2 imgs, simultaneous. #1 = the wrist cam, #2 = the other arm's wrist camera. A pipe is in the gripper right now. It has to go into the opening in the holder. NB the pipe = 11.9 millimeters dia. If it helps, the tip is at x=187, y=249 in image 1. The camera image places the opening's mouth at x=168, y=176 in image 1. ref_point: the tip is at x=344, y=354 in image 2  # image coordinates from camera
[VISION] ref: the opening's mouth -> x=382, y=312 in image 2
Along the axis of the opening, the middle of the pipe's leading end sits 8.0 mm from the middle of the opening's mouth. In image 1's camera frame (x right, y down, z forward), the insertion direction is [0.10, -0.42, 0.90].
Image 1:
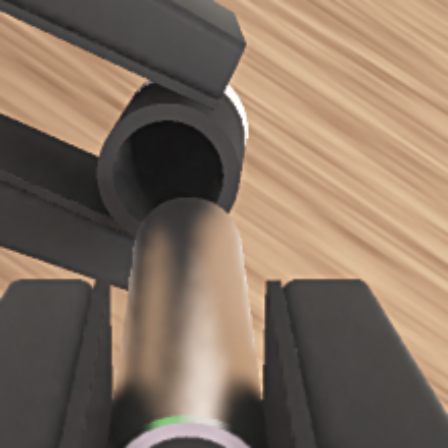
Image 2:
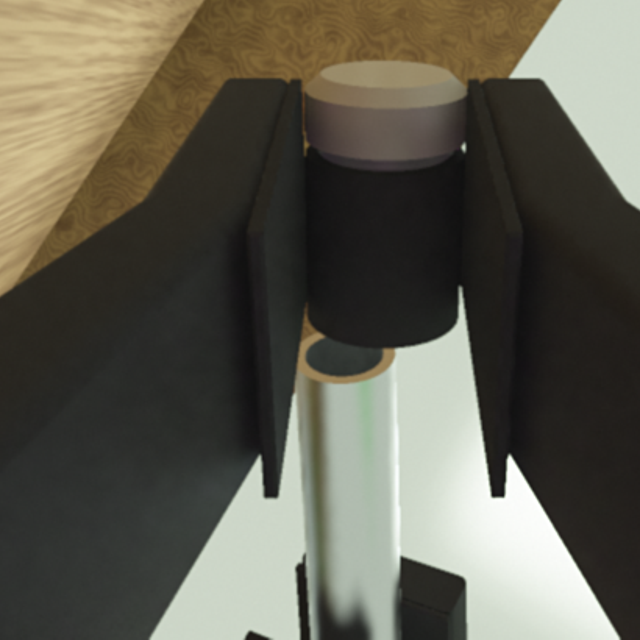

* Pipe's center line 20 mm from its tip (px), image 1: x=187, y=312
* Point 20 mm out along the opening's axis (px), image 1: x=149, y=225
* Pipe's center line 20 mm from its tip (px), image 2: x=350, y=493
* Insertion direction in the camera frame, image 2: [0.01, -0.96, -0.29]
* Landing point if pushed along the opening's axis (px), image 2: x=344, y=291
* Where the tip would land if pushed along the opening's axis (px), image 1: x=193, y=229
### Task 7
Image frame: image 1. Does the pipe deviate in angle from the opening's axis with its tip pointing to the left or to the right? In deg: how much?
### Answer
4 degrees left
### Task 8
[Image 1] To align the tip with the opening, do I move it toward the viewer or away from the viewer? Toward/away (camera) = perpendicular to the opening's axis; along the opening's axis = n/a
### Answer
Toward
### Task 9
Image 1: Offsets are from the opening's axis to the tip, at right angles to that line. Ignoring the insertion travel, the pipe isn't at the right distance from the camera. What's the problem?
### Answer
It's too far from the camera.
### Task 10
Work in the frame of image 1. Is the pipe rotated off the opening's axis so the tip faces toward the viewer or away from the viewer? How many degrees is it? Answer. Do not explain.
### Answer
1 degree away
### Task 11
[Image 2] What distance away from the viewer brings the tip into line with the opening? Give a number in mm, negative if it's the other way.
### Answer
-5.4
